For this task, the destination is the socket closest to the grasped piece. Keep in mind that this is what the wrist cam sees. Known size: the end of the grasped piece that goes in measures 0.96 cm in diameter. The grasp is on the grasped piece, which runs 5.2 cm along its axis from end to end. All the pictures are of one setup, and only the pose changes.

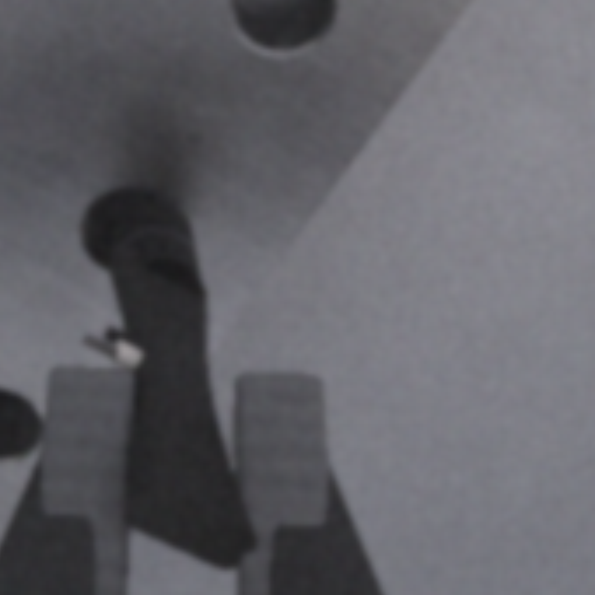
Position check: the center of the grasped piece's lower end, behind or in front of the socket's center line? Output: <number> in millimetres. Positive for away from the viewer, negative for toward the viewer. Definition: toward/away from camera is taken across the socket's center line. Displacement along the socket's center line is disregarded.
-1
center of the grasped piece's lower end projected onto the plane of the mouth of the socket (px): (151, 227)
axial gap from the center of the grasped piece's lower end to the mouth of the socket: 0 mm

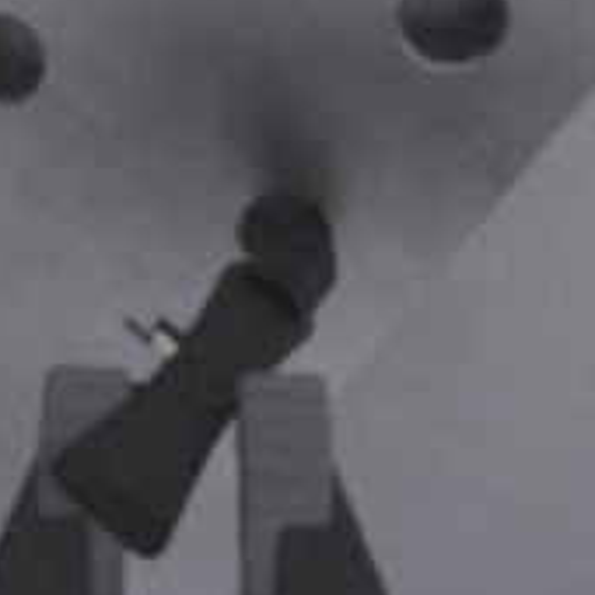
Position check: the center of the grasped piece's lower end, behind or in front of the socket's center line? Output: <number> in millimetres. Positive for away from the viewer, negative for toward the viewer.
0
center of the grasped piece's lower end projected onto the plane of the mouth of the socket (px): (303, 238)
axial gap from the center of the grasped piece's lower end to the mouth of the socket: 5 mm

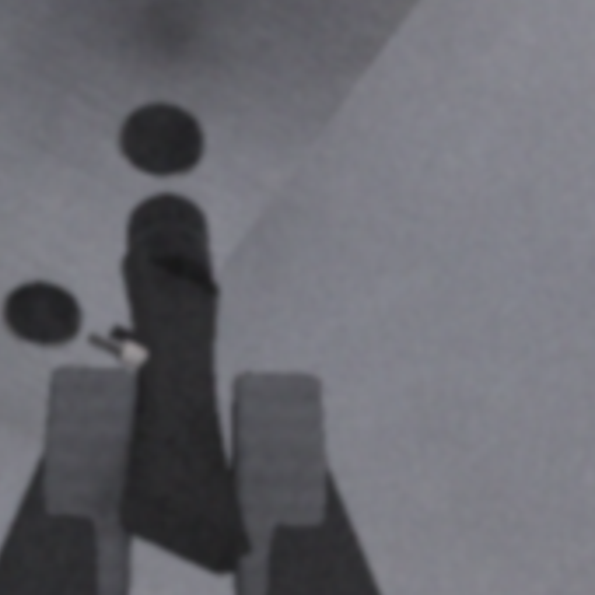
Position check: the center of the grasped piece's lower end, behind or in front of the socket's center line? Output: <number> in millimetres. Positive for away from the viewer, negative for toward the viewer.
-1
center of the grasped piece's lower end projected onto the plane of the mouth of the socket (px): (170, 137)
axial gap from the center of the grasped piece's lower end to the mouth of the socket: 23 mm

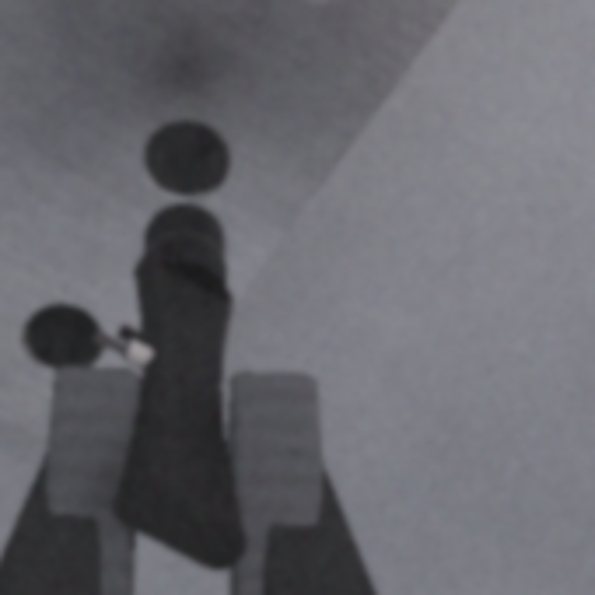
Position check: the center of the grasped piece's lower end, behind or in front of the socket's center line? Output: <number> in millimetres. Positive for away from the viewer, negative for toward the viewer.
0
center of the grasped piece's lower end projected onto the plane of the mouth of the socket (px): (185, 161)
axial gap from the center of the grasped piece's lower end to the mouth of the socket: 21 mm

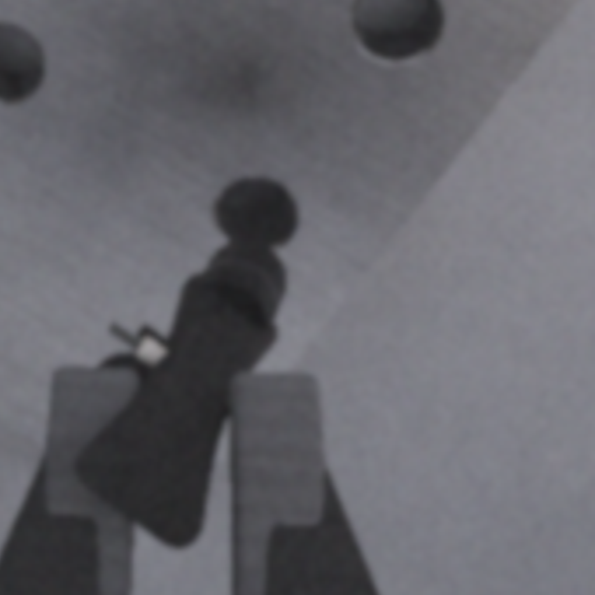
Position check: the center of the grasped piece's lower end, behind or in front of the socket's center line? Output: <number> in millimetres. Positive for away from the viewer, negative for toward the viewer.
-4
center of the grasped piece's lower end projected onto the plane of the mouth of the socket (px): (250, 189)
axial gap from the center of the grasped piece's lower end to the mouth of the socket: 25 mm

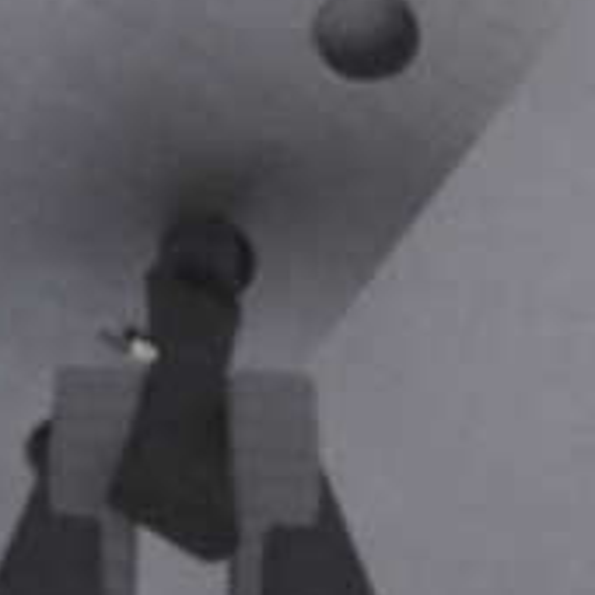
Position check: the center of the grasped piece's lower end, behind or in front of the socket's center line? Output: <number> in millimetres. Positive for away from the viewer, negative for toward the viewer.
-2
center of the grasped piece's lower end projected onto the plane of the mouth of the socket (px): (199, 244)
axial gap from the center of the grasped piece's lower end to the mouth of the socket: 1 mm

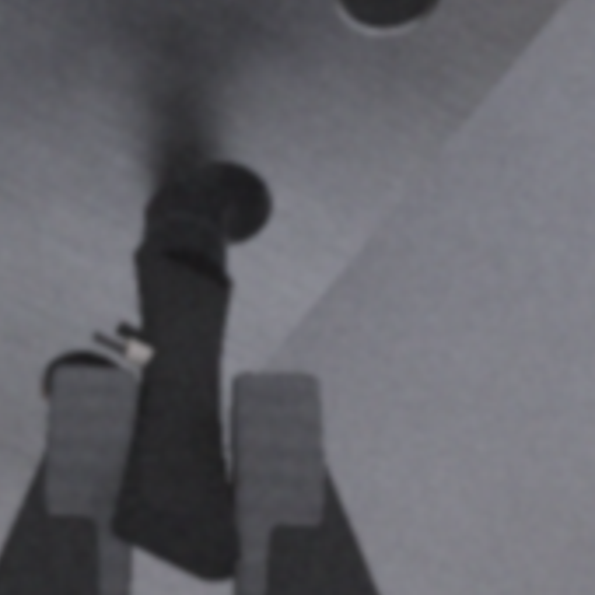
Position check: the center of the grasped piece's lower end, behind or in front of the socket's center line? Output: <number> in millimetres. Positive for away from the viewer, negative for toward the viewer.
-1
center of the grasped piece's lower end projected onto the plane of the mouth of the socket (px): (185, 199)
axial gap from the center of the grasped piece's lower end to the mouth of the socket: 2 mm

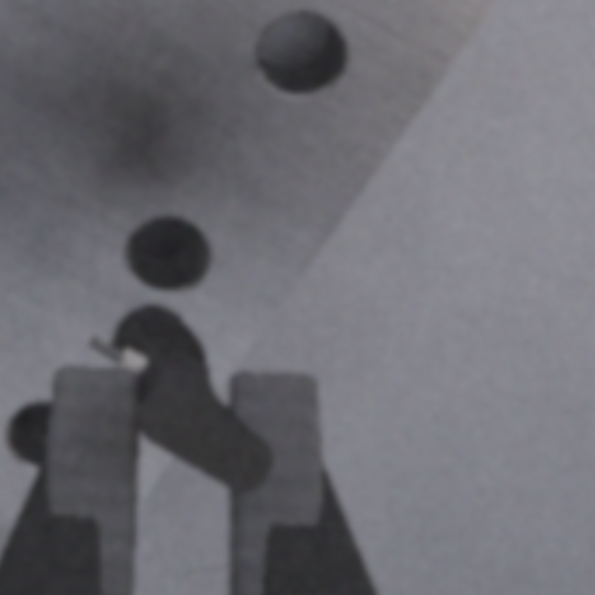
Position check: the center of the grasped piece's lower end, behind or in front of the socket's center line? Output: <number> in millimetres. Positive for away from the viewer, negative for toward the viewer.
1
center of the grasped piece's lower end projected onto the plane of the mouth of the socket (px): (146, 265)
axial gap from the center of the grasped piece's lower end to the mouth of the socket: 22 mm
